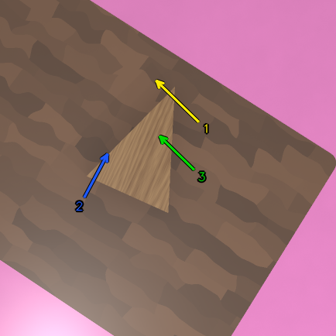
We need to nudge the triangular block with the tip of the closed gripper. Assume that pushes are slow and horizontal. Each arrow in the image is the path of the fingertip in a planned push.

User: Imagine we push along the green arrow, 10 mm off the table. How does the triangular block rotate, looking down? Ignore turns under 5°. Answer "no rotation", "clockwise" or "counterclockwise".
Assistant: counterclockwise
